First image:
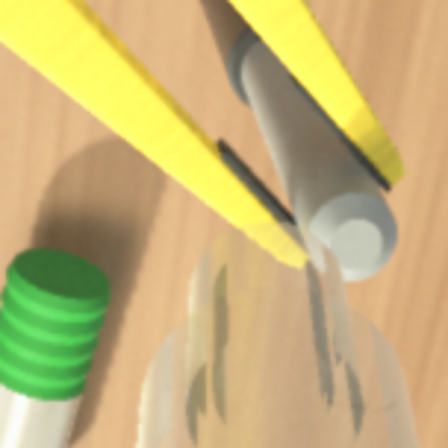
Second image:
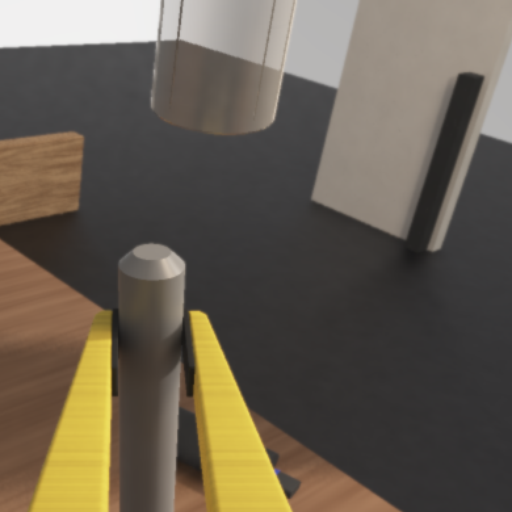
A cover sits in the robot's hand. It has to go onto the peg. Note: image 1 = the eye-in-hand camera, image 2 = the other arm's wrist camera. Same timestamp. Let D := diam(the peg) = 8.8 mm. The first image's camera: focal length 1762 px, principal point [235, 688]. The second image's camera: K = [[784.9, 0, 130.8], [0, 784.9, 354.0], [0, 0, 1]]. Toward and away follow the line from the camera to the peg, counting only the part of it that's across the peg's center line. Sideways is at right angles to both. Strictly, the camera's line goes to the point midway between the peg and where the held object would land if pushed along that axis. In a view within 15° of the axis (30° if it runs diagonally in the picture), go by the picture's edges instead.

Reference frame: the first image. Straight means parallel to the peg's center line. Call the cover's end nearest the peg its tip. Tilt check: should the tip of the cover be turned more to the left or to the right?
left
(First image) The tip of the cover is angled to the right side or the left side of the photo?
It is angled to the right side.
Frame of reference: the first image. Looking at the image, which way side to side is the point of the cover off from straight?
Right
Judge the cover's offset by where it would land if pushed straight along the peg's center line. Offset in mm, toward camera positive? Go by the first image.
7.9 mm
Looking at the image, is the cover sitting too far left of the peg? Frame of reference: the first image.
Yes
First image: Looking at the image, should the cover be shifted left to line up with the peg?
No
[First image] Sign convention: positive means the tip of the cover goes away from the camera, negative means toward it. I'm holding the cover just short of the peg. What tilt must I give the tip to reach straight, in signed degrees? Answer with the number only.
-2
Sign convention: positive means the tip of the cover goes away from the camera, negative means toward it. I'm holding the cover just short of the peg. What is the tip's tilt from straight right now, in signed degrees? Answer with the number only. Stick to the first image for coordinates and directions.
2
